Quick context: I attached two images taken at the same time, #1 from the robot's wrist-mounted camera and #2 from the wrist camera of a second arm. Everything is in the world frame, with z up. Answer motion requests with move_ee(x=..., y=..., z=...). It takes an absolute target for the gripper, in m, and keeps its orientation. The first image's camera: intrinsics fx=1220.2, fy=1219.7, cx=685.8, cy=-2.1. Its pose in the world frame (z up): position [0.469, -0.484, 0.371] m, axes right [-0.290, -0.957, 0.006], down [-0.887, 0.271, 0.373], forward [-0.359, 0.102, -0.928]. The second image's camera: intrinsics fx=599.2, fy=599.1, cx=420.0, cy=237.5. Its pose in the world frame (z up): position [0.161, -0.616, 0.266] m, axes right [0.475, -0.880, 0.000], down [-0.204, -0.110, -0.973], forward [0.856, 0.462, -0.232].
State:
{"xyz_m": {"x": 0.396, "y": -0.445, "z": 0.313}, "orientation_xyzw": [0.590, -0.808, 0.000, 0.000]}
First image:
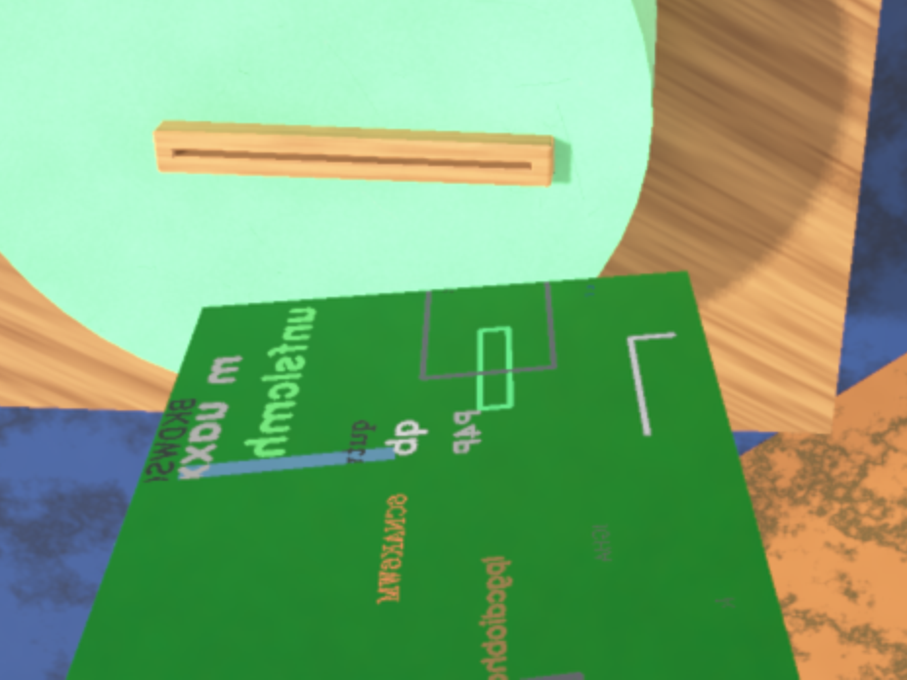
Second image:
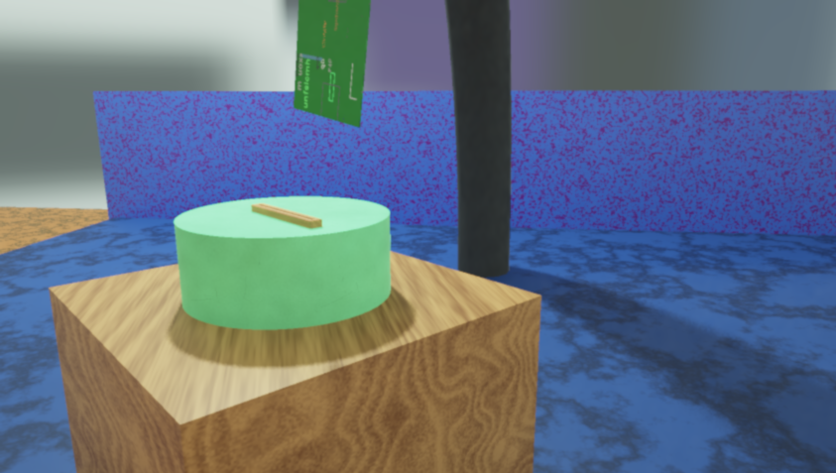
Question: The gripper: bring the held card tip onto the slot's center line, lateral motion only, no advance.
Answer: move_ee(x=0.393, y=-0.419, z=0.313)
